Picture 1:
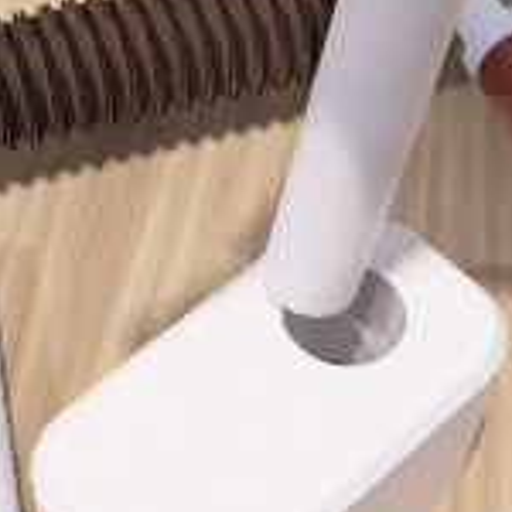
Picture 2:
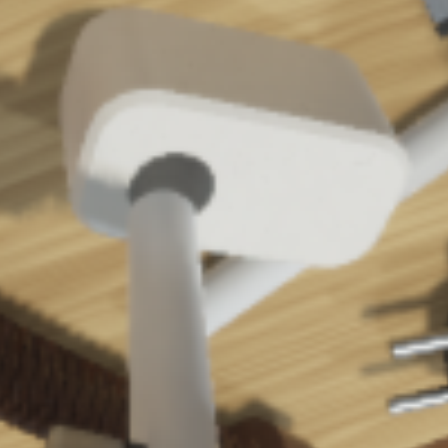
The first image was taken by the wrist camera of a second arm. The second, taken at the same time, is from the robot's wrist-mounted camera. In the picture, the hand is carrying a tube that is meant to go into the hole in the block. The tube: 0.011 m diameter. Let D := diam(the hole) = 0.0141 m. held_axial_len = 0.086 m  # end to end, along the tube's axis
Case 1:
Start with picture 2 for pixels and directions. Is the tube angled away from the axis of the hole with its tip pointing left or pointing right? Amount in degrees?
Right, 5°
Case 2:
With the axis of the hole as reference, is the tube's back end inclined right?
No
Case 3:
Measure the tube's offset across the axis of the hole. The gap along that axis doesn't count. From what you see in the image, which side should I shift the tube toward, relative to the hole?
The right
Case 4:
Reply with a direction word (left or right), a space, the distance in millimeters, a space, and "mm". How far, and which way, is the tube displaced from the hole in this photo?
left 3 mm
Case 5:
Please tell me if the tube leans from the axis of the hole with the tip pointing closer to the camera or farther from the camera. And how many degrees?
Farther, 6°
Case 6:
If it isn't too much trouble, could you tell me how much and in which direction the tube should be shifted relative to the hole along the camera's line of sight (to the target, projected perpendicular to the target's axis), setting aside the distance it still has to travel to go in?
5 mm toward the camera
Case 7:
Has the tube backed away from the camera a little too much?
Yes
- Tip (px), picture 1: (309, 277)
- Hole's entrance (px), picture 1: (344, 313)
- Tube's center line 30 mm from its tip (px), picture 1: (374, 81)
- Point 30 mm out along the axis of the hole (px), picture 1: (378, 130)
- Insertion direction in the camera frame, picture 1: [0.03, 0.46, 0.89]
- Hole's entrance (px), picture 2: (171, 189)
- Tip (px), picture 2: (161, 219)
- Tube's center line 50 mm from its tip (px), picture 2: (173, 440)
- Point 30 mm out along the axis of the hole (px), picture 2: (203, 316)
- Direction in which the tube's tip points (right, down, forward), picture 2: [-0.12, -0.63, 0.77]
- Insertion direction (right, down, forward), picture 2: [-0.22, -0.68, 0.70]
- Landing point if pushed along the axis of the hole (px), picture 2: (161, 216)
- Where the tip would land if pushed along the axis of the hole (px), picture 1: (309, 282)
